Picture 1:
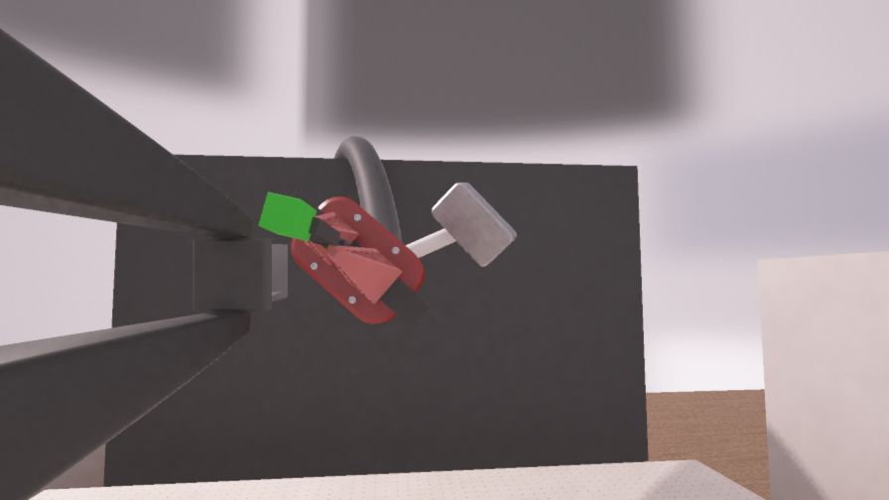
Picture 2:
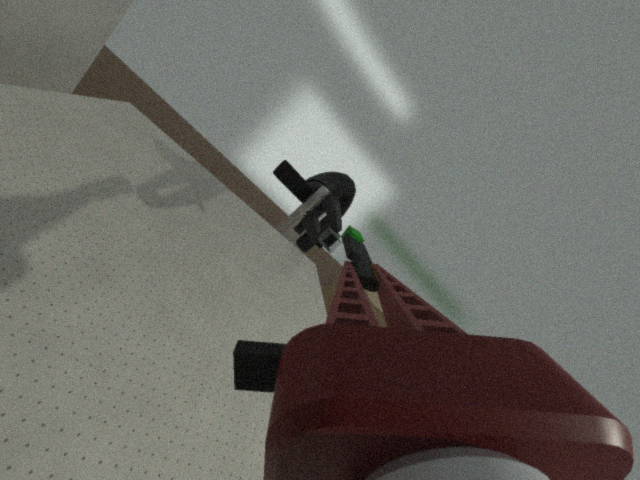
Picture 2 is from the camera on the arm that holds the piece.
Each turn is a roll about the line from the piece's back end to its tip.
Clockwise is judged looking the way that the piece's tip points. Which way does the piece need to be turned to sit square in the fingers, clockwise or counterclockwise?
Counterclockwise
